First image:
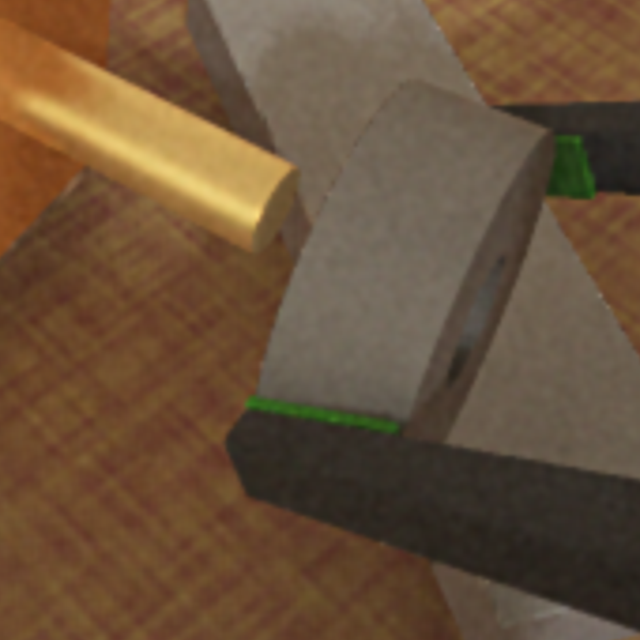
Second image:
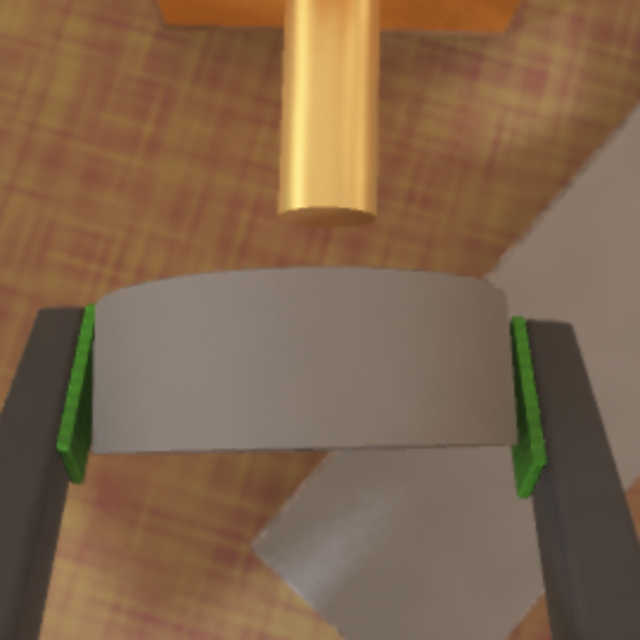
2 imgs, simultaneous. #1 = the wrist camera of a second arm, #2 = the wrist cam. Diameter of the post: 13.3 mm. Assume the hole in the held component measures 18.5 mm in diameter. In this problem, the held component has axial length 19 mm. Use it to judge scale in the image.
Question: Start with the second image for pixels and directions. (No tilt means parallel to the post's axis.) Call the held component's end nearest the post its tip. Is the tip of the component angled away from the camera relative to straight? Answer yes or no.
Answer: yes

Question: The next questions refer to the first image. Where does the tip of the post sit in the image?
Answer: (276, 210)

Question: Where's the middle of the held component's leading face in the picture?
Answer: (343, 265)

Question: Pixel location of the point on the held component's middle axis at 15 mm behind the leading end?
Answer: (449, 311)

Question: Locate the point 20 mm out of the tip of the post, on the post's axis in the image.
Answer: (407, 278)

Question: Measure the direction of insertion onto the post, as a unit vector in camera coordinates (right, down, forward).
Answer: [-0.83, -0.41, 0.37]

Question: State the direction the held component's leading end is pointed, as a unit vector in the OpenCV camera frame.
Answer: [-0.86, -0.35, 0.36]

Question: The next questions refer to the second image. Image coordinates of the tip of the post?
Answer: (327, 217)

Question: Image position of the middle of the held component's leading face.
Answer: (301, 306)

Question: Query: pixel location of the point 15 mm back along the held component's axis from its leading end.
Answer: (303, 421)

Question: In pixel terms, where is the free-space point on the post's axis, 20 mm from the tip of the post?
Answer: (324, 367)

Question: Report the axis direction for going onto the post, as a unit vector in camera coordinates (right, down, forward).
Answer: [0.03, -0.98, 0.20]

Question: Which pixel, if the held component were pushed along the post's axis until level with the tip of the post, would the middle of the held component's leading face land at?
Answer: (303, 216)

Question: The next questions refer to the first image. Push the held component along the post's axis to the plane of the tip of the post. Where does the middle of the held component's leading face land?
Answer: (264, 223)
